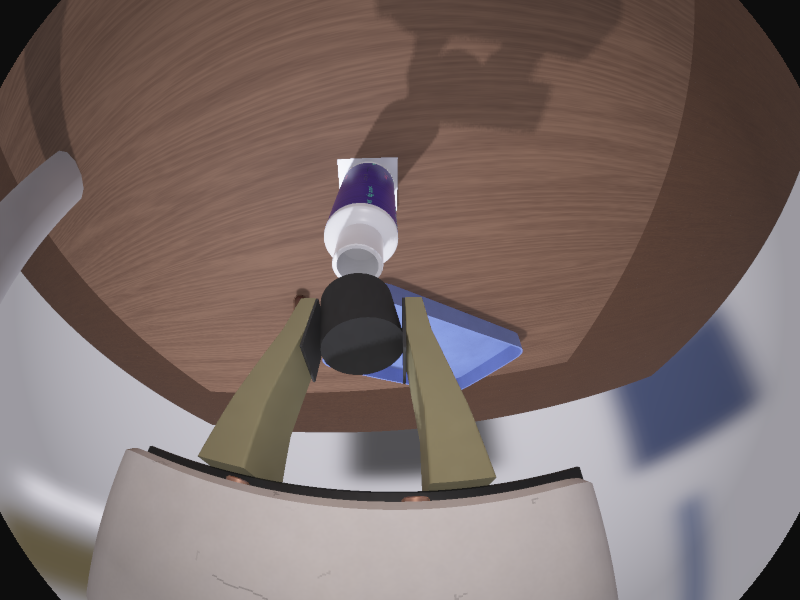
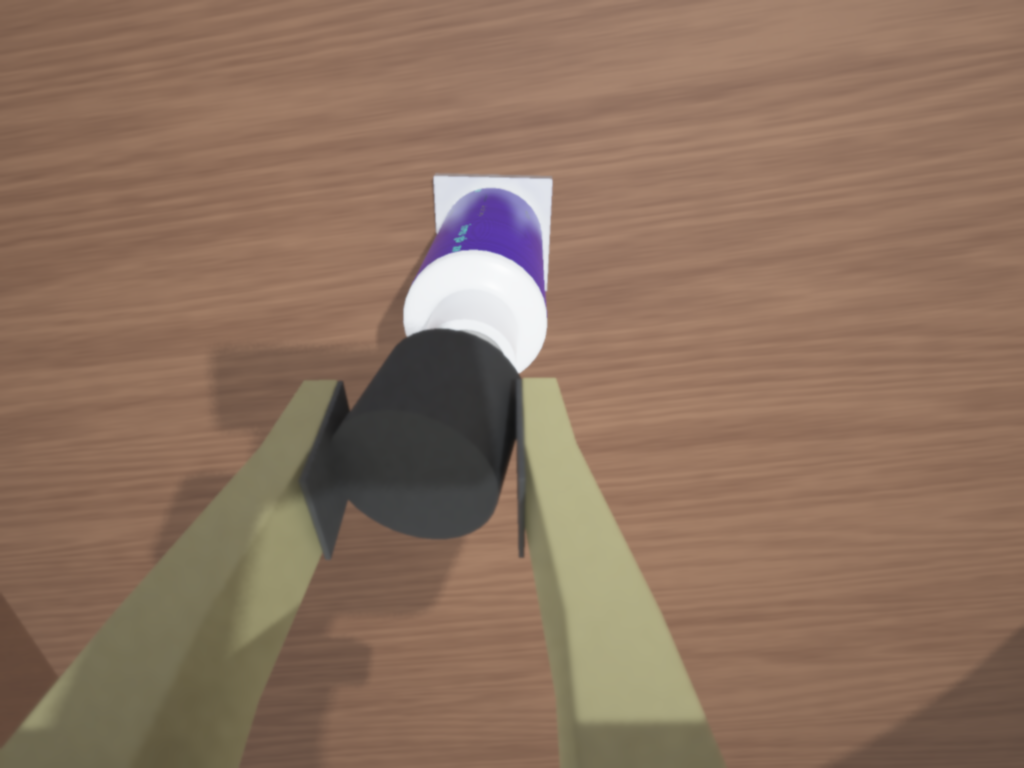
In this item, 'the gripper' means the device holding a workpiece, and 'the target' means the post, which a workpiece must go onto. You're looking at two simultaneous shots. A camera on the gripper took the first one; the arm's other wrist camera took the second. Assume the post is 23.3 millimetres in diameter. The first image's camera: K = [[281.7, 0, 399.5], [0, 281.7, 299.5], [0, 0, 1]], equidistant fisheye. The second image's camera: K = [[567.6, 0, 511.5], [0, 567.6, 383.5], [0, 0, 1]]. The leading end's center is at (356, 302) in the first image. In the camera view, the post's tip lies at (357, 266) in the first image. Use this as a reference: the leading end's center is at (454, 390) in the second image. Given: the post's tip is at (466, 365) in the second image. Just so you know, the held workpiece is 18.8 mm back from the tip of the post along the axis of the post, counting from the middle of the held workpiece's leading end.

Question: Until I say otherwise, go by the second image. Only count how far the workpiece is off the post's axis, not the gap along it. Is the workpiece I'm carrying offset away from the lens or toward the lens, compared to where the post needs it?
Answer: It's offset toward the lens.
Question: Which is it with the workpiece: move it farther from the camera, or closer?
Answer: Move it farther from the camera, 4.5 mm.
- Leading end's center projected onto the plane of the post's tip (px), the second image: (464, 347)
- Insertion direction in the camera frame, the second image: [0.03, -0.52, 0.86]
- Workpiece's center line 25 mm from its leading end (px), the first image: (363, 348)
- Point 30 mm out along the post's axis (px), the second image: (450, 443)
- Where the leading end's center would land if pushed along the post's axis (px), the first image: (359, 274)
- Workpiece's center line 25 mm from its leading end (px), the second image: (413, 477)
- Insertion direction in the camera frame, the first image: [-0.05, -0.69, 0.72]
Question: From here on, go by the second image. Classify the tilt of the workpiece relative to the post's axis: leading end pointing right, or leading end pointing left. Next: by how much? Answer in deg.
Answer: Right, 8 degrees
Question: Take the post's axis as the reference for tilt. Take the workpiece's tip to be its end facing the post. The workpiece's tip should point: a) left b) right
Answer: a
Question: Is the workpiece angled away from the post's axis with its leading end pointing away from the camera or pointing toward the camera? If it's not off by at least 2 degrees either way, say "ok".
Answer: Toward
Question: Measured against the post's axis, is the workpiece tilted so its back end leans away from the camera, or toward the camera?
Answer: Away
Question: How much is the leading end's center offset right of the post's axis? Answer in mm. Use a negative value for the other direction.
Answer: -1.4
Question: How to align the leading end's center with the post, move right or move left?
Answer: Right
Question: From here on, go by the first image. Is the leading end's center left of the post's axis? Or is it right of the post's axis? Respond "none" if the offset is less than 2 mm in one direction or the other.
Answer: none
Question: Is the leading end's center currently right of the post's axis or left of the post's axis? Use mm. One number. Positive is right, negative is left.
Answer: 1.2
